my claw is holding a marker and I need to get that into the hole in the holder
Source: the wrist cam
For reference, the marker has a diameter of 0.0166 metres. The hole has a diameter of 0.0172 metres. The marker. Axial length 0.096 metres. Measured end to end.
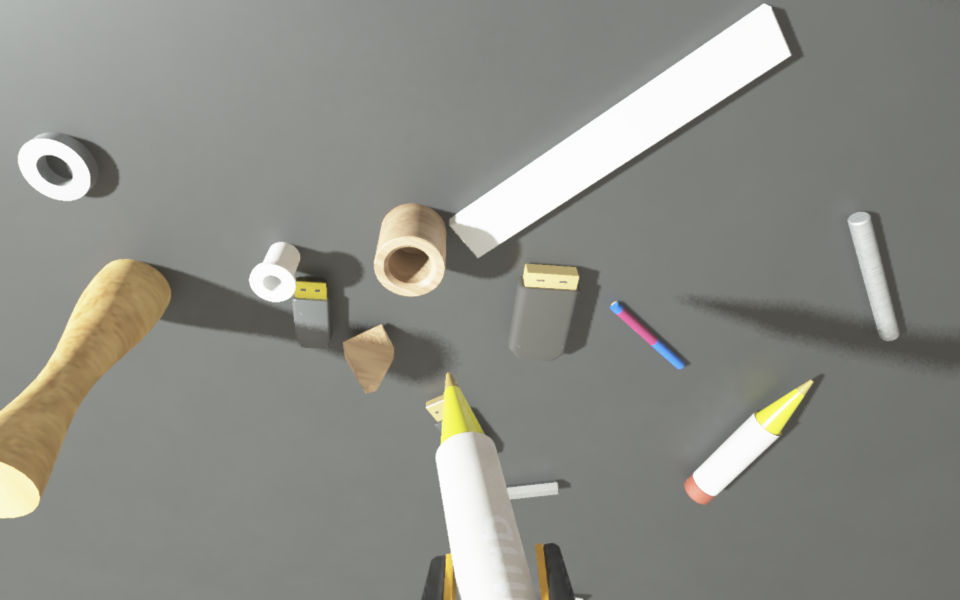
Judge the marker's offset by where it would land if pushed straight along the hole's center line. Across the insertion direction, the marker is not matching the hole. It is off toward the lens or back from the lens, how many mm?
Back from the lens, 1.8 mm.
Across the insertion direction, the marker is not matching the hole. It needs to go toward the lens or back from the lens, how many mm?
Toward the lens, 1.8 mm.
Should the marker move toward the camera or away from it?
toward
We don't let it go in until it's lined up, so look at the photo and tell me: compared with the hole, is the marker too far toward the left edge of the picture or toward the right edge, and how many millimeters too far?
Toward the right edge, 15.9 mm
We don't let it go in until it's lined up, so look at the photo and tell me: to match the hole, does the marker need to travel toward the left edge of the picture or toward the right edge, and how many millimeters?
Toward the left edge, 15.9 mm
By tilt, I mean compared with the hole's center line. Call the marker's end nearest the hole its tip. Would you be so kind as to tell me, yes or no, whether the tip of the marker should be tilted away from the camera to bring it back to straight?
No
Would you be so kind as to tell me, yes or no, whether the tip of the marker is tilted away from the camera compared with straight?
Yes
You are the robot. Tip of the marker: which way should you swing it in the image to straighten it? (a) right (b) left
a
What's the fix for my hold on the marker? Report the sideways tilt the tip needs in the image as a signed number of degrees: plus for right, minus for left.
9°
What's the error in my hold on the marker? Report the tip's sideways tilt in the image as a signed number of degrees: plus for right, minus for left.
-9°
